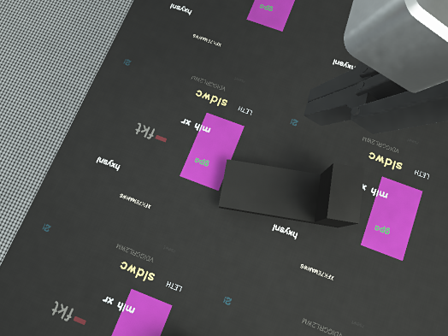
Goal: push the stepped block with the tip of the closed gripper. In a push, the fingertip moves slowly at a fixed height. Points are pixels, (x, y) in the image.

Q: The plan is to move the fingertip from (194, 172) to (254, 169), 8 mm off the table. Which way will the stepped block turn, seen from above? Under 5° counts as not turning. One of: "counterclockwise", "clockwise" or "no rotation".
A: clockwise
